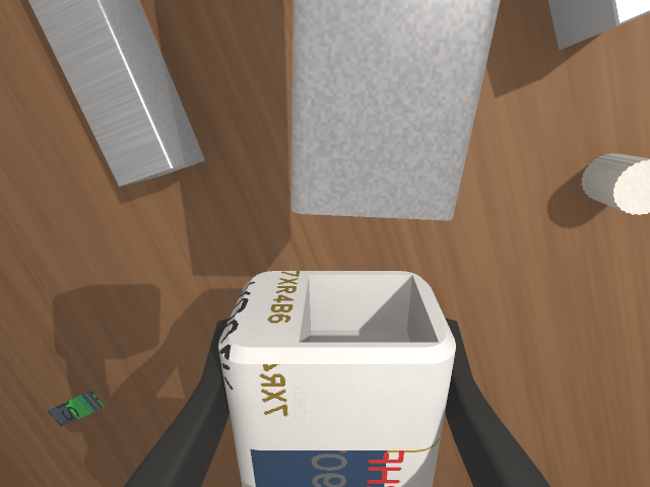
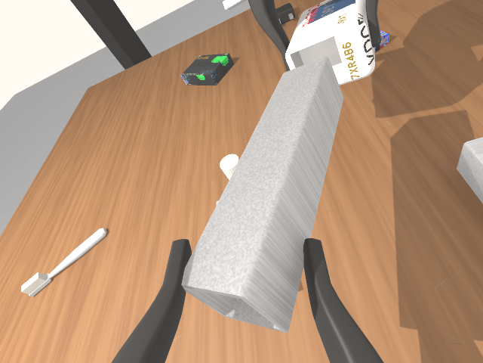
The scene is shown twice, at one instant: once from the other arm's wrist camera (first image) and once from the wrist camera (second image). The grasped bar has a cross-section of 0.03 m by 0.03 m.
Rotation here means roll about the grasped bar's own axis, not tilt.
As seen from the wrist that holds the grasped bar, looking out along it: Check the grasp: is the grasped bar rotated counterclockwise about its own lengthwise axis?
Yes
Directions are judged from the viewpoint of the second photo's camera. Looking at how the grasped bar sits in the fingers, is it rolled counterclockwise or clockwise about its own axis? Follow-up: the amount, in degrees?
Counterclockwise, 33 degrees
